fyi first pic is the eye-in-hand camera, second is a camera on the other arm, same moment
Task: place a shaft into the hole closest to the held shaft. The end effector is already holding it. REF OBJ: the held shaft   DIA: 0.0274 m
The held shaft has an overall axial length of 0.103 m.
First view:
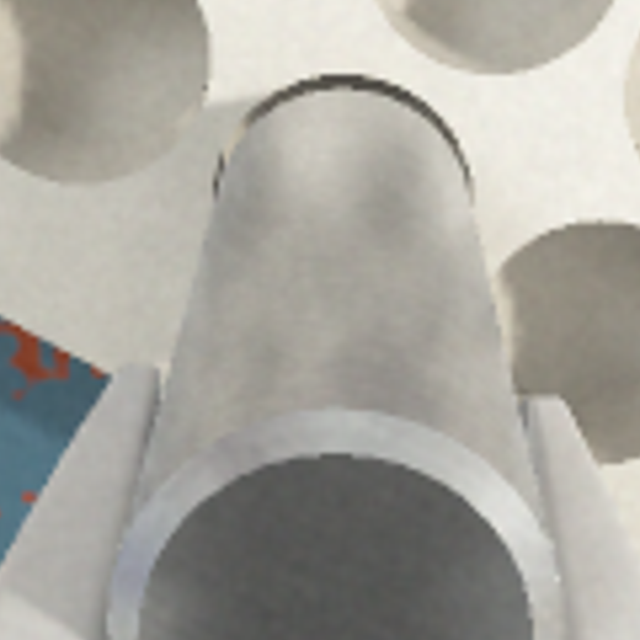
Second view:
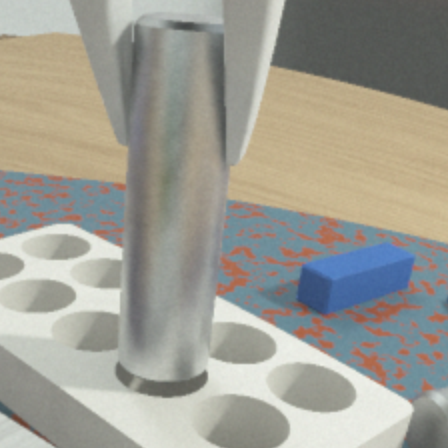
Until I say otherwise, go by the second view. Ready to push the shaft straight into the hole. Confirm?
Yes. It's lined up and straight, so push it straight in.
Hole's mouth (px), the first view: [343, 202]
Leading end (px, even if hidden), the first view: [342, 209]
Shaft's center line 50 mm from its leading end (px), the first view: [340, 355]
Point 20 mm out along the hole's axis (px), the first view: [343, 251]
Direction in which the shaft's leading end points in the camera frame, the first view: [-0.01, -0.20, 0.98]
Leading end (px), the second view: [162, 363]
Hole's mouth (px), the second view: [161, 371]
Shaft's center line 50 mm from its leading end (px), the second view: [175, 207]
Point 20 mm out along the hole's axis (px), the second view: [166, 314]
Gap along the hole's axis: 3 mm
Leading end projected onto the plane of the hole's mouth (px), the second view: [161, 371]
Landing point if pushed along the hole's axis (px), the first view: [342, 202]
